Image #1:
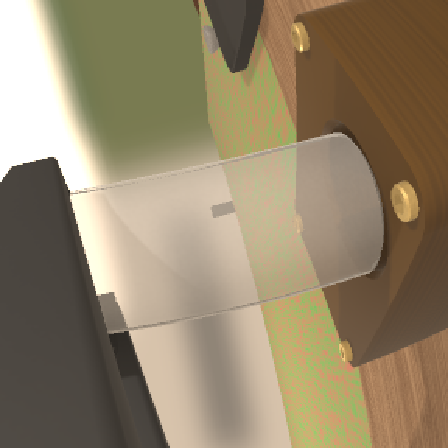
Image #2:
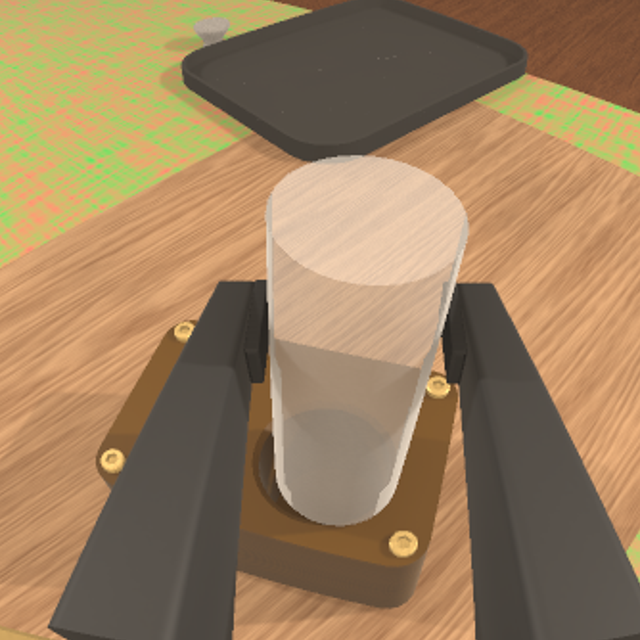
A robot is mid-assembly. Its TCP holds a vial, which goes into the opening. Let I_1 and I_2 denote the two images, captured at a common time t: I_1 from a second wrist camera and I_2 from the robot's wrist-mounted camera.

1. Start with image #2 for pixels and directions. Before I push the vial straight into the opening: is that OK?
No. Swing the vial's tail end 4 degrees to the left, pivoting on its tip. Move the vial 3 mm to the left and 4 mm further from the camera. Then slide it straight in.
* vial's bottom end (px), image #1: (354, 202)
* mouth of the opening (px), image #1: (351, 200)
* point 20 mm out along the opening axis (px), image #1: (257, 230)
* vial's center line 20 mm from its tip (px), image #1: (255, 229)
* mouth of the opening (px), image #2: (324, 459)
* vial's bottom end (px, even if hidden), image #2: (336, 472)
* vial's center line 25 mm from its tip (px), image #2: (343, 414)
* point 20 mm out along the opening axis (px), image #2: (320, 413)
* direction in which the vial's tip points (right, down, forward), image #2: [-0.09, 0.78, 0.62]
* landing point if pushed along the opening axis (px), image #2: (337, 474)
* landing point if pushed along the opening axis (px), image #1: (359, 200)
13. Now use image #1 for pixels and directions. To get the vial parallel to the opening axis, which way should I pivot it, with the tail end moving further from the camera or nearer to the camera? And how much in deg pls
further, 3 degrees
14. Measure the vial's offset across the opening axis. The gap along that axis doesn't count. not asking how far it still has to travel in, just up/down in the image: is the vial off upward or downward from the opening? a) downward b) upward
a
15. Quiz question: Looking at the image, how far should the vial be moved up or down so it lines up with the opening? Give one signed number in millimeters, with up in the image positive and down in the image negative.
+1 mm
